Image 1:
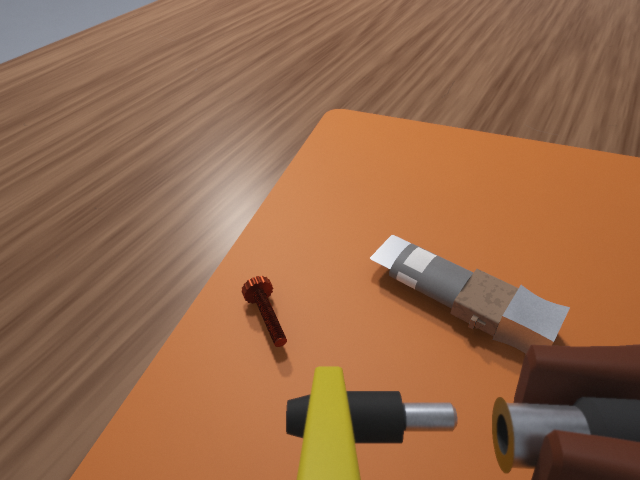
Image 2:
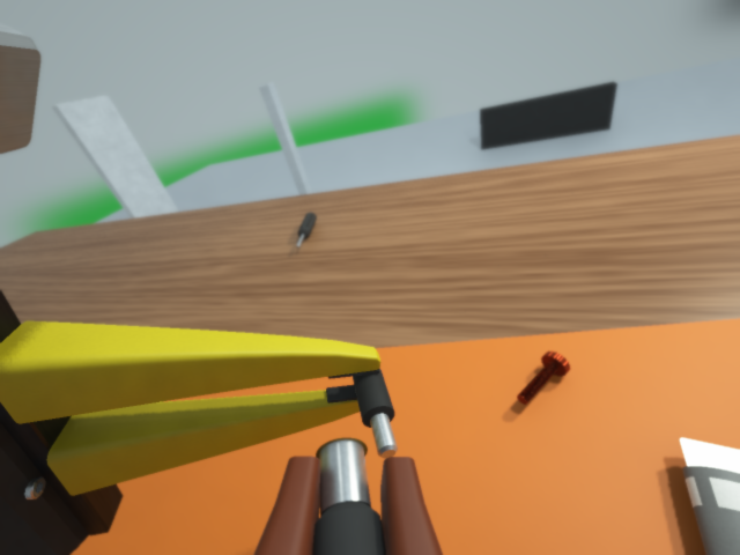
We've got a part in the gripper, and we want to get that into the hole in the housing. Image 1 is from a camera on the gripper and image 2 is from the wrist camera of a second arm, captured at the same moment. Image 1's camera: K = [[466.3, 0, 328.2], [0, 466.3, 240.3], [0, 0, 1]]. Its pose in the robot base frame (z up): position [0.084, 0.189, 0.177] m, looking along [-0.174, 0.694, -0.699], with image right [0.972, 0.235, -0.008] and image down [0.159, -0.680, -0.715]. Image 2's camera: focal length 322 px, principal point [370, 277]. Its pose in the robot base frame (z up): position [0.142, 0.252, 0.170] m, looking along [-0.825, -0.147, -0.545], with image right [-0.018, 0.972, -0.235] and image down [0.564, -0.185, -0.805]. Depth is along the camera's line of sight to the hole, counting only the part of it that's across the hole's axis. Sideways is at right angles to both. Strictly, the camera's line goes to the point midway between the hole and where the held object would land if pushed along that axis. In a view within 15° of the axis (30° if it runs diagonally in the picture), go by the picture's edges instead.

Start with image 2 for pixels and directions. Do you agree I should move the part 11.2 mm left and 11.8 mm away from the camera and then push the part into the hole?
No. That move goes the wrong way. Swing the part's rear end 4 deg right, pivoting on its leading end. Shift the part 11.2 mm left and 11.8 mm toward the camera. Then slide it straight in.
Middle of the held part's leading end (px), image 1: [454, 416]
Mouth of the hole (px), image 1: [502, 434]
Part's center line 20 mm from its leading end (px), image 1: [355, 416]
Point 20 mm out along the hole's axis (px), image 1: [381, 427]
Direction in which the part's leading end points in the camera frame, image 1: [1.00, 0.00, 0.00]
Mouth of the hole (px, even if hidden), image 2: [341, 453]
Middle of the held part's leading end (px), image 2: [388, 454]
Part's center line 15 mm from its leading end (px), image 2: [375, 405]
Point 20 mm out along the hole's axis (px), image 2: [336, 383]
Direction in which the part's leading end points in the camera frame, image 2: [0.21, 0.51, -0.83]
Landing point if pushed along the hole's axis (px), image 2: [392, 471]
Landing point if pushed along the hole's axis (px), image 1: [477, 418]
